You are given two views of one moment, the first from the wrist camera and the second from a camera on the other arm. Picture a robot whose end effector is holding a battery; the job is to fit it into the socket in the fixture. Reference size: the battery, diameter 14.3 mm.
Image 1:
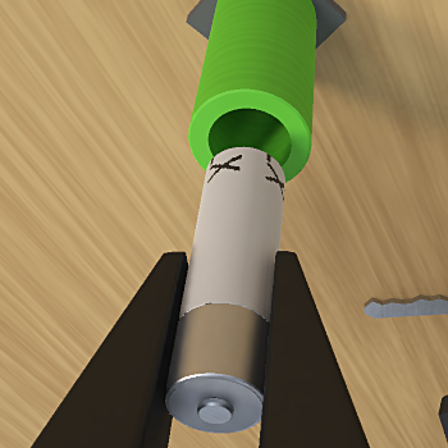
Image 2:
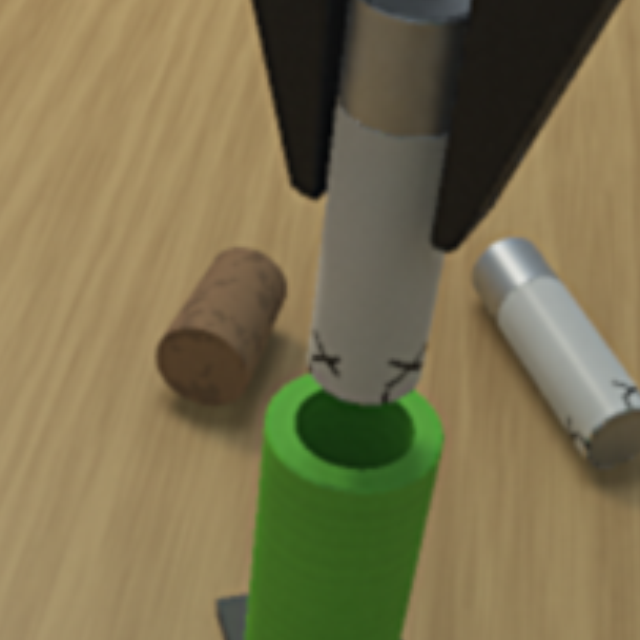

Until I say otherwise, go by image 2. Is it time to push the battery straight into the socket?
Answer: Yes. It's lined up and straight, so slide it straight in.
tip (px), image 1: (245, 177)
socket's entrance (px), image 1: (250, 143)
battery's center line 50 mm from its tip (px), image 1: (216, 406)
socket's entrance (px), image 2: (354, 426)
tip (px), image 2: (364, 367)
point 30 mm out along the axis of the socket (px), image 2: (384, 234)
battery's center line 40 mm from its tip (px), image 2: (409, 75)
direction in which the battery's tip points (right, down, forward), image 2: [-0.07, 0.69, 0.72]
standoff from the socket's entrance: 10.1 mm
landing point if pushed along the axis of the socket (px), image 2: (355, 426)
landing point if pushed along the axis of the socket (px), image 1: (250, 143)
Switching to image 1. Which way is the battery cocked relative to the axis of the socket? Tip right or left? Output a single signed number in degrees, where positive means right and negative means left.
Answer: 0
